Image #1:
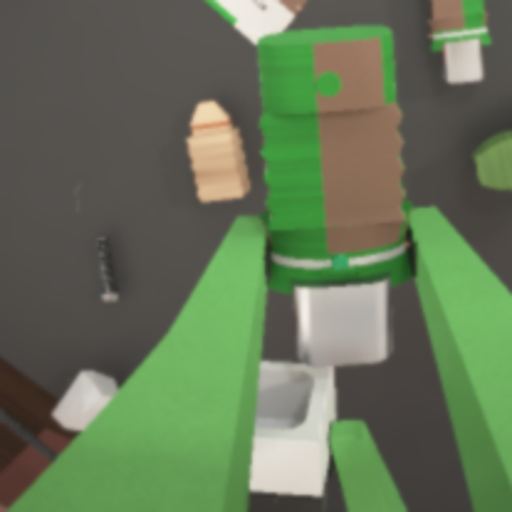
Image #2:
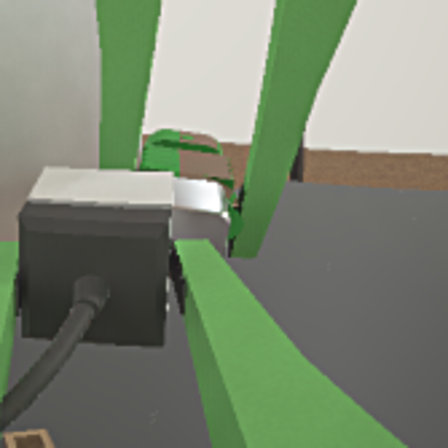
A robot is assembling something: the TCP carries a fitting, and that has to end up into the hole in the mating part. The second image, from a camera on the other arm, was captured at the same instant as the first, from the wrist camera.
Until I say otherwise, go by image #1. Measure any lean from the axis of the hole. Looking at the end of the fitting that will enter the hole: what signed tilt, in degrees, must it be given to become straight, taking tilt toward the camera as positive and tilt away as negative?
-2°
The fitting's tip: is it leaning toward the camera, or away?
toward
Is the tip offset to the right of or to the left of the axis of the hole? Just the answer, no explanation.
right
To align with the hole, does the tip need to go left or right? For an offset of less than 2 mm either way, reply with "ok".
left
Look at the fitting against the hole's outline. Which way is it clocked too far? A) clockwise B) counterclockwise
B
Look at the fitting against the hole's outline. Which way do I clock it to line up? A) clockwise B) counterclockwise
A
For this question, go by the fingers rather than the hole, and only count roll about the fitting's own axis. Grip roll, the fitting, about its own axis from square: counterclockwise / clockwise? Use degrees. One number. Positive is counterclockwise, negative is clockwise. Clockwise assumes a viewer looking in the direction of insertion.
0
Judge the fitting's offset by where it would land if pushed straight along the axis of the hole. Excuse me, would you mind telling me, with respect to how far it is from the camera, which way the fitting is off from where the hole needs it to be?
Too far from the camera
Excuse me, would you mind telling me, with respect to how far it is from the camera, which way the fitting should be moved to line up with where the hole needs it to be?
Nearer the camera
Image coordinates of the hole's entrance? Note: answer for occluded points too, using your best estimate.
(263,397)
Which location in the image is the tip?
(344,341)
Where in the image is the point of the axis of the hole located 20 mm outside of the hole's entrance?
(253,312)
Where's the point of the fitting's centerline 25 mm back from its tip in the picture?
(337,223)
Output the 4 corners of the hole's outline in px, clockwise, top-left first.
(227,366), (316,371), (303,431), (204,422)
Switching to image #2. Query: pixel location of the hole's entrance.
(108,226)
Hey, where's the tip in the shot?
(184,245)
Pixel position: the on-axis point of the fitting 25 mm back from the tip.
(183,200)
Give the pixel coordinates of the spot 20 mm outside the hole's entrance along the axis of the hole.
(118,186)
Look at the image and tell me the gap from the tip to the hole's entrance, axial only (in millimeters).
8.6
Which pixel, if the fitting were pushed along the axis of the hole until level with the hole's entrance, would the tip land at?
(184,265)
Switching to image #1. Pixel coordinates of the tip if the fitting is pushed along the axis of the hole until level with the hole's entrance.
(345,374)
